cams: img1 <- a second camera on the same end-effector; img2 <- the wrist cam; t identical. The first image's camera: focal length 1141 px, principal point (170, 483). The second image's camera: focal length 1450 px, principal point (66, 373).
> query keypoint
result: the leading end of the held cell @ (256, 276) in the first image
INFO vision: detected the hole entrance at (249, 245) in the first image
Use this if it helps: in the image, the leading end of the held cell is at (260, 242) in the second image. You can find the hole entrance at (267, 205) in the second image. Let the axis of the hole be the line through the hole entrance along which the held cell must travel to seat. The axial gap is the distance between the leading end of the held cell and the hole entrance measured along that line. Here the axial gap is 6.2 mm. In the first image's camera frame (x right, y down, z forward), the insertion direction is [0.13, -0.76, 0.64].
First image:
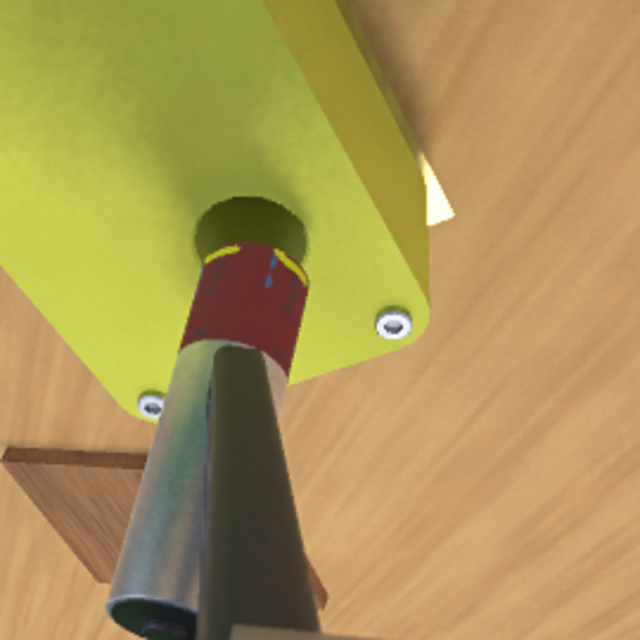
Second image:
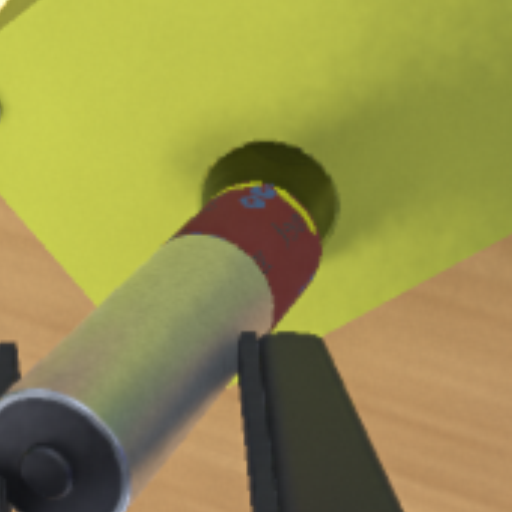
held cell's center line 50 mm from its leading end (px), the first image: (165, 625)
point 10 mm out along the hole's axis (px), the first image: (243, 294)
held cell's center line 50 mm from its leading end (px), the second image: (51, 466)
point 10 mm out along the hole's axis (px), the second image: (255, 247)
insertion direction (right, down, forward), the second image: [0.24, -0.55, 0.80]
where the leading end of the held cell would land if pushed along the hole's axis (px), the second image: (267, 216)
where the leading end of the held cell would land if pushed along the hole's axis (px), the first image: (260, 247)
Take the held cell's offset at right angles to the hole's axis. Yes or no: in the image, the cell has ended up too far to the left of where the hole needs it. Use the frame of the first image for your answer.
No
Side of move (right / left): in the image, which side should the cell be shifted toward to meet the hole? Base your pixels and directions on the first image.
Left
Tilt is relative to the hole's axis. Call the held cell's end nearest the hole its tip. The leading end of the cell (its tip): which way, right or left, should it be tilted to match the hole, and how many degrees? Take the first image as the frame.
Left, 6°
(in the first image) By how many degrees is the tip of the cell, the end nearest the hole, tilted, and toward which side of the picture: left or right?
6° to the right
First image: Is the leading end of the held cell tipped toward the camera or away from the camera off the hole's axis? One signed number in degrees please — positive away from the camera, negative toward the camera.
-13
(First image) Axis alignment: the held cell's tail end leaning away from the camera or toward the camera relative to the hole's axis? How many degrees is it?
away, 13°
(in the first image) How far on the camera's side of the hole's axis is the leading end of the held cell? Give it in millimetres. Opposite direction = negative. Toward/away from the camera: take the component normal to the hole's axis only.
0.0
